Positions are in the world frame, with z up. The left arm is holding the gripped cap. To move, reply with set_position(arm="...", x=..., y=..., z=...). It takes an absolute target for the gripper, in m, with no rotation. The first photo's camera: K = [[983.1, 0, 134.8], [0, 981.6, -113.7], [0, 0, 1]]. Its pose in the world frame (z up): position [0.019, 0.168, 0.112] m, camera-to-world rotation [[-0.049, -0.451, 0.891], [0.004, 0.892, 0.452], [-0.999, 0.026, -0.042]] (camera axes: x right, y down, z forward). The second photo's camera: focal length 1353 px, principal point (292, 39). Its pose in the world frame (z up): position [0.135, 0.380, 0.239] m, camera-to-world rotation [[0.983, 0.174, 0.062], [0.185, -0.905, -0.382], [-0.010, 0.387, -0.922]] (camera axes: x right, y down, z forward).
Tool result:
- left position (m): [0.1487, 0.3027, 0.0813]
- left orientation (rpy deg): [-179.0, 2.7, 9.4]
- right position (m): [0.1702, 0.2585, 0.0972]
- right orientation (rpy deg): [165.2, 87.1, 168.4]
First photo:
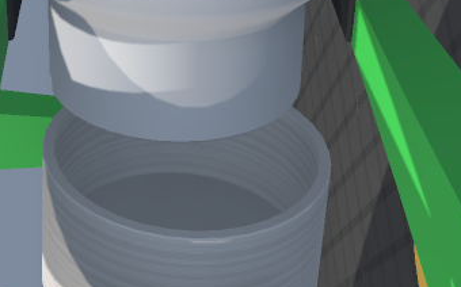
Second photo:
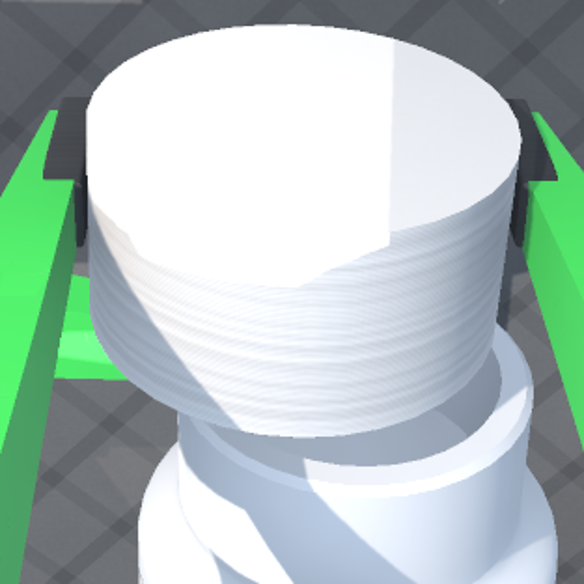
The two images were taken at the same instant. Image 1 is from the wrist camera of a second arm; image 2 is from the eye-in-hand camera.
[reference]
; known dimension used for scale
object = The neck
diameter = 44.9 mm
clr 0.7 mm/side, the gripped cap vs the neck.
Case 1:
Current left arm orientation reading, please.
[-179.0, 2.7, 9.4]
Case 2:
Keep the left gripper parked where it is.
set_position(arm="left", x=0.1487, y=0.3027, z=0.0813)
